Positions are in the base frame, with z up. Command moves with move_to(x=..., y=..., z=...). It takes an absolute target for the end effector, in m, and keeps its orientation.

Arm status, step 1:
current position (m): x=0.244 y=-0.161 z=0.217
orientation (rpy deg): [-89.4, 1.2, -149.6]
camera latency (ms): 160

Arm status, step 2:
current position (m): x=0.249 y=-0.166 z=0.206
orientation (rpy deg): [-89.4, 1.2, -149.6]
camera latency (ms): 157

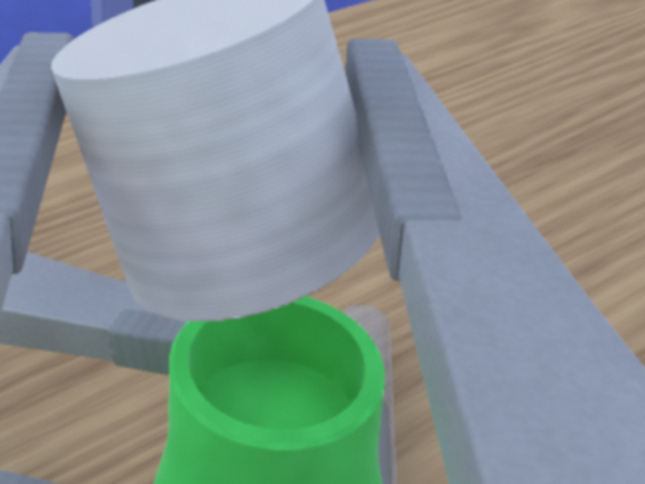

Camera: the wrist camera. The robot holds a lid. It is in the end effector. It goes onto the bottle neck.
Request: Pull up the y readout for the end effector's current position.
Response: -0.166 m
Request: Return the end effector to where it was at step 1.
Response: move_to(x=0.244, y=-0.161, z=0.217)
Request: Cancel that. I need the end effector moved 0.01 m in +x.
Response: move_to(x=0.259, y=-0.166, z=0.206)
